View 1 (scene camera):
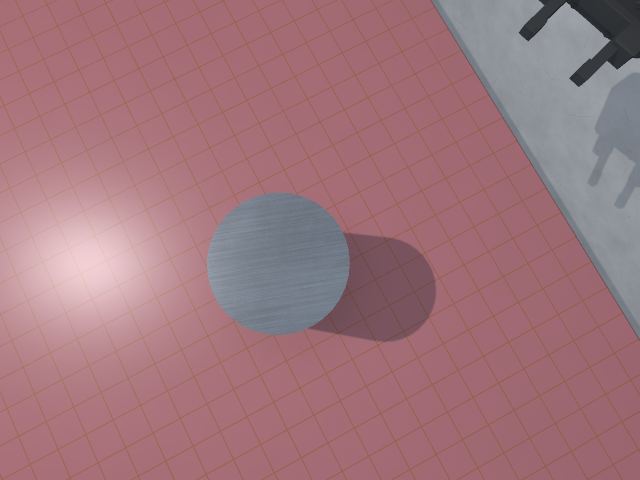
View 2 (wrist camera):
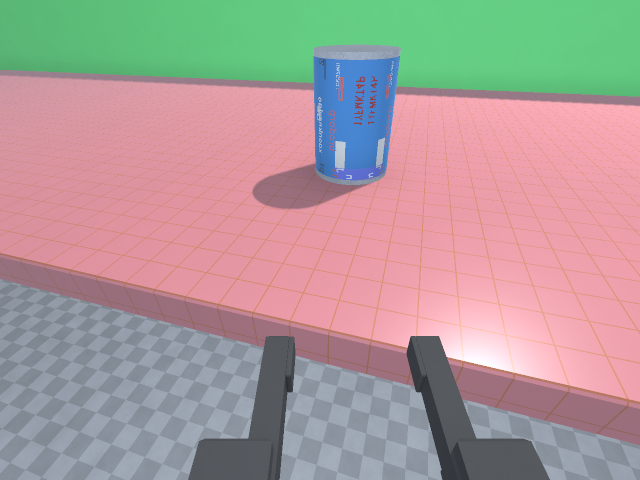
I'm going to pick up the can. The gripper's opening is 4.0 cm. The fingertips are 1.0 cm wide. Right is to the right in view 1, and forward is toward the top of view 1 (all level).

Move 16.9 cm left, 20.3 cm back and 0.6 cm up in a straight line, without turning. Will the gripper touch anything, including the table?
Yes.
